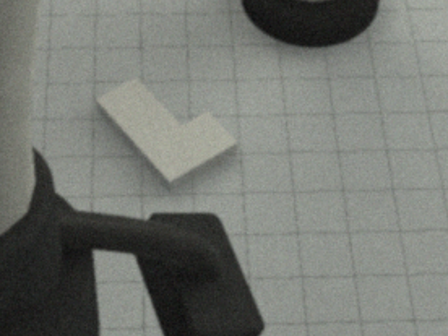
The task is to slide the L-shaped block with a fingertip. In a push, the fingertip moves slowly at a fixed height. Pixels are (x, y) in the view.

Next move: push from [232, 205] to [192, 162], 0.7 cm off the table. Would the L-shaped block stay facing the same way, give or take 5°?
Yes.
